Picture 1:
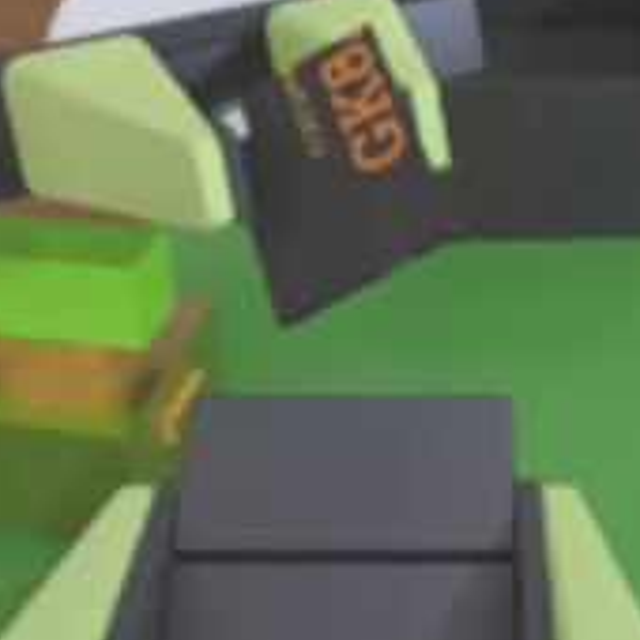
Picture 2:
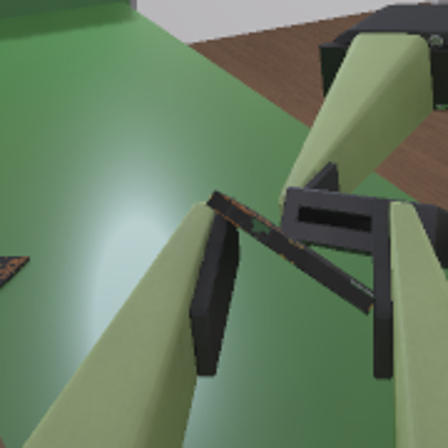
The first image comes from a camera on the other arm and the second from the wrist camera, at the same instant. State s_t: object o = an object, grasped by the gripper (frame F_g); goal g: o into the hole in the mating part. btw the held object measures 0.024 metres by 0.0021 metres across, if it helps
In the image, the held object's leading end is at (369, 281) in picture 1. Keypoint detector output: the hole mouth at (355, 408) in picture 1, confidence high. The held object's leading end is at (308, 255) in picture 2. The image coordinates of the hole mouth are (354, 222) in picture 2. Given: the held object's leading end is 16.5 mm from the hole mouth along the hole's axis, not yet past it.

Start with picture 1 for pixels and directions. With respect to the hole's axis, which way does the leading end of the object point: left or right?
Right
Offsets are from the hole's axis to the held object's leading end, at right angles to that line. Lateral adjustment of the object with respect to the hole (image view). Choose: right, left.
Left
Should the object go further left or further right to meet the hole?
left
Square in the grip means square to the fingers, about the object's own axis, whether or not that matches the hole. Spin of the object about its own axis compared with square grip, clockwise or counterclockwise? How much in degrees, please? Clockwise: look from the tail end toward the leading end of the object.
Clockwise, 30 degrees
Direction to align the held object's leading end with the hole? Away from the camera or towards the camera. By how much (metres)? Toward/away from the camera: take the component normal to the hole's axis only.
Towards, 0.007 m
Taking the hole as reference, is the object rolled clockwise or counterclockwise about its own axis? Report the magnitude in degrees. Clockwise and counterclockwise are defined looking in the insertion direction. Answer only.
Clockwise, 22 degrees
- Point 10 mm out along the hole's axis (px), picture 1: (360, 313)
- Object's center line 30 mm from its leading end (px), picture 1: (297, 80)
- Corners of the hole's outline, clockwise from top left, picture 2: (298, 207), (416, 223), (414, 238), (296, 220)
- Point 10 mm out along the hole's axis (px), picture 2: (333, 215)
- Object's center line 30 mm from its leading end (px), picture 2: (289, 250)
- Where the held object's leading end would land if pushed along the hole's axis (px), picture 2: (347, 262)
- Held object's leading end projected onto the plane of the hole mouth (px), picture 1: (362, 427)
